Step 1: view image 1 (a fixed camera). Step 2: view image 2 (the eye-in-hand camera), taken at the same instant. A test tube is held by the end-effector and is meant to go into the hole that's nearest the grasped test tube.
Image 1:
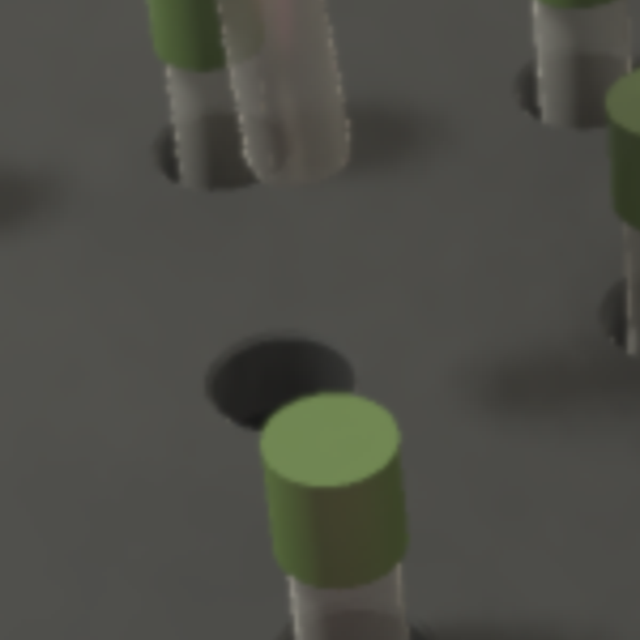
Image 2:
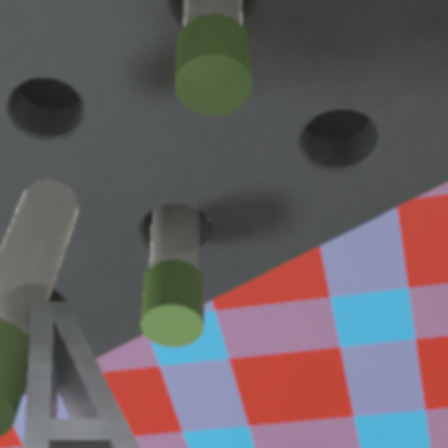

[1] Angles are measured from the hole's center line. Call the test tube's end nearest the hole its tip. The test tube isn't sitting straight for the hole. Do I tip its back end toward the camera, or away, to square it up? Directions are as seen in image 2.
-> Away

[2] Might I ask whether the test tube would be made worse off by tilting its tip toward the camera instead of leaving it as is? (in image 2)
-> No

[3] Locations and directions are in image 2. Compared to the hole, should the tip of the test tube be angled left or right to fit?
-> Left.

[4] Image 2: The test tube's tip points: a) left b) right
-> b

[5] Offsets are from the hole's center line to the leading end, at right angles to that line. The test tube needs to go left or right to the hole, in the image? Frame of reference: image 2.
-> Left

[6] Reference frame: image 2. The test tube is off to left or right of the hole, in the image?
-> Right

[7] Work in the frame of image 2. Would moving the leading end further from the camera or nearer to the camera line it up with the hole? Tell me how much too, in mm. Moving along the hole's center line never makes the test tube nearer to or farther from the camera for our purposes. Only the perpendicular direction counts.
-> further, 1.7 mm

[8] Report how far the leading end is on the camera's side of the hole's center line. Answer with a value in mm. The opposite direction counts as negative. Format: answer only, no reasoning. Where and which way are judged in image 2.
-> 1.7
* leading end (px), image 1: (301, 162)
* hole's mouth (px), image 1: (282, 380)
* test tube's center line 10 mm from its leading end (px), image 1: (280, 53)
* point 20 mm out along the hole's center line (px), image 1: (259, 187)
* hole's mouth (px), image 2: (46, 109)
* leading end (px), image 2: (51, 200)
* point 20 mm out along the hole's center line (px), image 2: (30, 191)
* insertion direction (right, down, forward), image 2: [0.09, -0.60, 0.80]
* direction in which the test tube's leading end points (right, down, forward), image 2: [0.21, -0.55, 0.81]
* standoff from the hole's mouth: 22.9 mm
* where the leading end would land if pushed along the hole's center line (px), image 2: (68, 105)
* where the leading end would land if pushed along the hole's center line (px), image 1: (325, 384)

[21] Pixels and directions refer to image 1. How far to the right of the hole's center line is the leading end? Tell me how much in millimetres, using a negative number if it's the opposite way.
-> 3.5
